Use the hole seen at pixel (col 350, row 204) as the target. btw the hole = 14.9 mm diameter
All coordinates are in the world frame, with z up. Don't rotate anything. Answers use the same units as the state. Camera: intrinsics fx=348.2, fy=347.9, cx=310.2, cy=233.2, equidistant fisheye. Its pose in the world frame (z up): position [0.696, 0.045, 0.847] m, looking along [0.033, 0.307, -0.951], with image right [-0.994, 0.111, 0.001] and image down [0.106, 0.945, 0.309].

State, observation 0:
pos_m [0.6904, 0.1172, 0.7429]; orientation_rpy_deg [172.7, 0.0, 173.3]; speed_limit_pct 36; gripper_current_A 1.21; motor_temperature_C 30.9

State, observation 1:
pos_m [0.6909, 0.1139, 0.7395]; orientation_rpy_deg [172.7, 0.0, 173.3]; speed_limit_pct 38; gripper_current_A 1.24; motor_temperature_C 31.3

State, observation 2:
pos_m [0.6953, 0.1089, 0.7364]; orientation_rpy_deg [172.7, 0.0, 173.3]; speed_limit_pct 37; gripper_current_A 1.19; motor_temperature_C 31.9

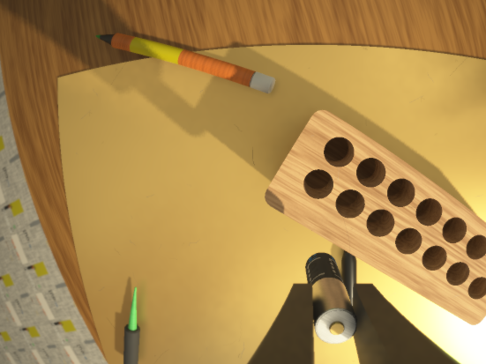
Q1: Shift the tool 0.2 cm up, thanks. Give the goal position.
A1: [0.6953, 0.1089, 0.7384]

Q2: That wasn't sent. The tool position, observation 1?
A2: [0.6909, 0.1139, 0.7395]

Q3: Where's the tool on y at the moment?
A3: 0.1089

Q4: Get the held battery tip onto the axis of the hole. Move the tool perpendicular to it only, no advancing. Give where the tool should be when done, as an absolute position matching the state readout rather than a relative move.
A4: [0.6775, 0.0872, 0.7364]
